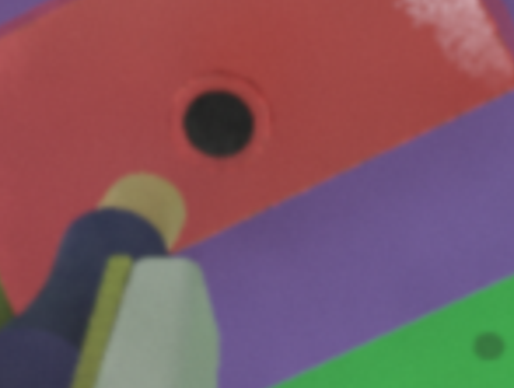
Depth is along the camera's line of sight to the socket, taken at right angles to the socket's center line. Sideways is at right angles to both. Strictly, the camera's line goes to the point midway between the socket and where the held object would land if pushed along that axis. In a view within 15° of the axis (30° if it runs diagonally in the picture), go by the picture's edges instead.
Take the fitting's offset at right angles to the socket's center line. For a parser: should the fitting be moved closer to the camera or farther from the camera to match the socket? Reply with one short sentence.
It should be moved closer to the camera.

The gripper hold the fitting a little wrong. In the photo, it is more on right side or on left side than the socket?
Left side
